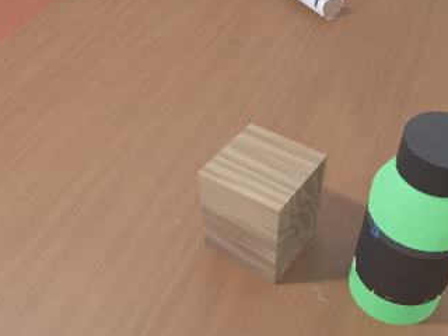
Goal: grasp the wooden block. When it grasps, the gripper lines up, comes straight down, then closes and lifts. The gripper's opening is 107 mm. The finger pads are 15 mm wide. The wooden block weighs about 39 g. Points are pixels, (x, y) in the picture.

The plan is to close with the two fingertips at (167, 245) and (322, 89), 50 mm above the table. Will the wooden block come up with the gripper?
No
